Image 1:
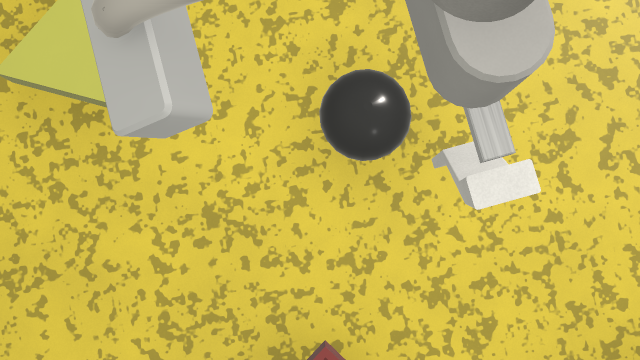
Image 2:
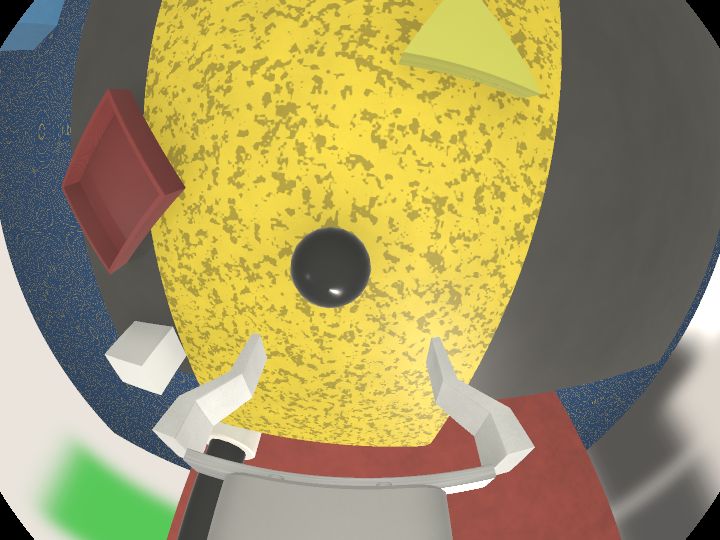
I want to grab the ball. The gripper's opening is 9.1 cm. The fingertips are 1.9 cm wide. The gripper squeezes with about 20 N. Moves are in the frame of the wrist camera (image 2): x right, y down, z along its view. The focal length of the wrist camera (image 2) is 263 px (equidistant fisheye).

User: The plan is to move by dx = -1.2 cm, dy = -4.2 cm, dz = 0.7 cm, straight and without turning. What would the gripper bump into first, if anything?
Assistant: Nothing

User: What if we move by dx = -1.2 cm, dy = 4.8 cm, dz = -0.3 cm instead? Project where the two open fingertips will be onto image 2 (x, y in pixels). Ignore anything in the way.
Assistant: [251, 419] and [403, 429]

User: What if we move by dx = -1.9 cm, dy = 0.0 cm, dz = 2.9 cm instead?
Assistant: [252, 333] and [388, 338]

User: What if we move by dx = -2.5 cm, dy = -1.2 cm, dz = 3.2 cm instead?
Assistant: [245, 315] and [378, 319]
